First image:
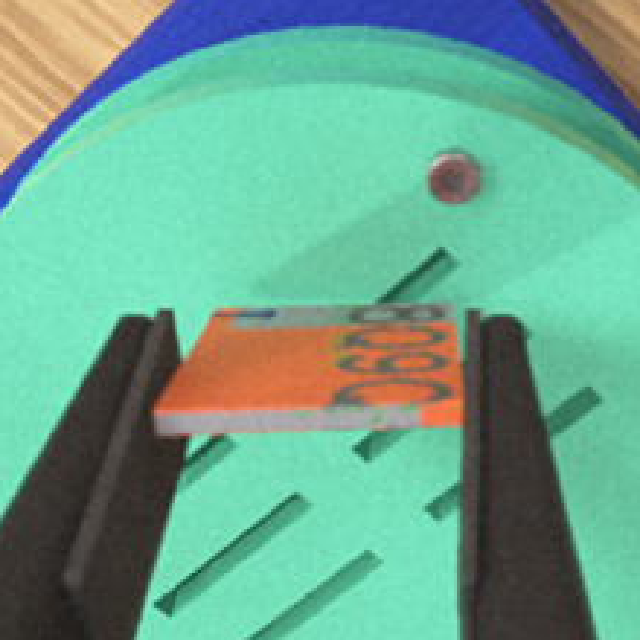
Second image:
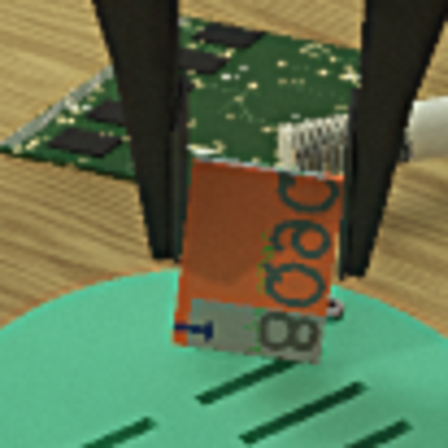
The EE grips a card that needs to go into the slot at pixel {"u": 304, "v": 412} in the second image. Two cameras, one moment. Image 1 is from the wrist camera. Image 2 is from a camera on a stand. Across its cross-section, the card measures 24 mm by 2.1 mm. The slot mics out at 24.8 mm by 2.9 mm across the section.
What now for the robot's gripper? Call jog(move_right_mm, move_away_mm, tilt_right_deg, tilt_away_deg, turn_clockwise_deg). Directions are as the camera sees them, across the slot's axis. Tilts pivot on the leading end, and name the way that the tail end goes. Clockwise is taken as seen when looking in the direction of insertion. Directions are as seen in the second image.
jog(10.1, -11.5, -3, -16, -42)
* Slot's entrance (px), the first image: [440, 393]
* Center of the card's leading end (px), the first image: [335, 314]
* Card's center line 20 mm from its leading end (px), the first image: [321, 372]
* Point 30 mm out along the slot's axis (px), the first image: [434, 587]
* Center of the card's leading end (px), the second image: [245, 352]
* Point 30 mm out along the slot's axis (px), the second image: [317, 264]
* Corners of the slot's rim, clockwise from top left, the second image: [236, 436], [359, 380], [370, 389], [248, 446]
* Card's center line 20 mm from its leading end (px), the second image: [260, 238]
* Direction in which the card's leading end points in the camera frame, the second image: [-0.18, 0.91, 0.38]
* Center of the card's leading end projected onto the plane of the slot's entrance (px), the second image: [245, 361]
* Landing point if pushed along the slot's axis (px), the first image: [336, 304]

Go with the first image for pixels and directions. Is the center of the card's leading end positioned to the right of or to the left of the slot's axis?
Left

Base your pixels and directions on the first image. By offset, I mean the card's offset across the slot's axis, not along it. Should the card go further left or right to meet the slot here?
right

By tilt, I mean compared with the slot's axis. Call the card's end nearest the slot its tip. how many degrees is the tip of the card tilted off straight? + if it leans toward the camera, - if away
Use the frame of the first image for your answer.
-16°

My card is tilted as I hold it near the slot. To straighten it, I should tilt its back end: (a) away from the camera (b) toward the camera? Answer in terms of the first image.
a
